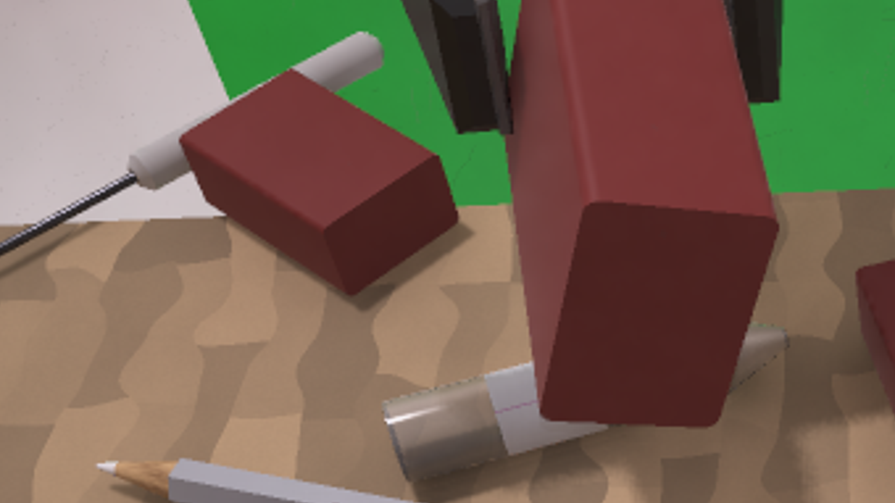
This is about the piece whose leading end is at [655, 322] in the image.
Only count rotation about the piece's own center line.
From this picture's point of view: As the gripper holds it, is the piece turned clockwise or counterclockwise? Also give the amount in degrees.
clockwise, 15.9°
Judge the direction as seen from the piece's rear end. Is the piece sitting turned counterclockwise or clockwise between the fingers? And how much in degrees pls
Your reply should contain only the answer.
counterclockwise, 15.9°
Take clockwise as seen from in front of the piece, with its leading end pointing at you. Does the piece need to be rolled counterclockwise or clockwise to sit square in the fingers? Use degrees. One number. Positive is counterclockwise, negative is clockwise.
15.9
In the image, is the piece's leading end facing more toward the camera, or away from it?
toward
